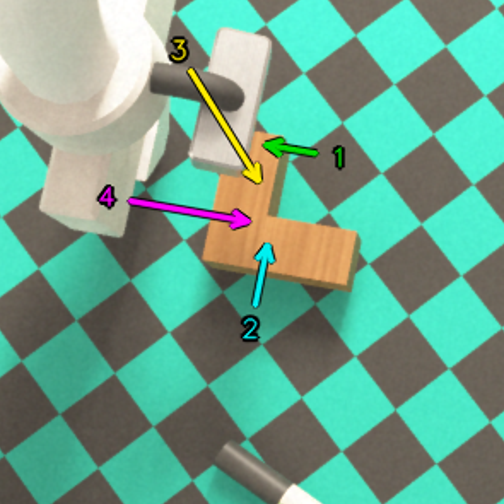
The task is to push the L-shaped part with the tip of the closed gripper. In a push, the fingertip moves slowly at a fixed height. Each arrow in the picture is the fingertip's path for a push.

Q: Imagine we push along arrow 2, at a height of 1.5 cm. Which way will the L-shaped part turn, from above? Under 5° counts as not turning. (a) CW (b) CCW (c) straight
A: c
